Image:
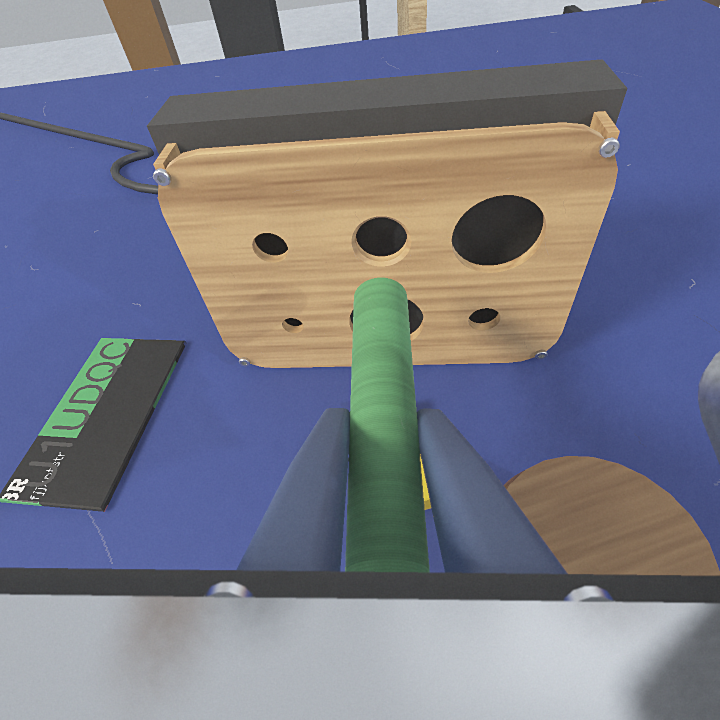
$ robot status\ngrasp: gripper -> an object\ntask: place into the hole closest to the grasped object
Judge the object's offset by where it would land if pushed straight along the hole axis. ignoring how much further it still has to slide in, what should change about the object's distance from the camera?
make it closer
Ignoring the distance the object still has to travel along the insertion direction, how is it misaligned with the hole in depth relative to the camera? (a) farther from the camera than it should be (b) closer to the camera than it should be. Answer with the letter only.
a
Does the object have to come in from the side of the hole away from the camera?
Yes
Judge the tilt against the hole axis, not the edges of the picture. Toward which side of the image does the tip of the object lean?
Left
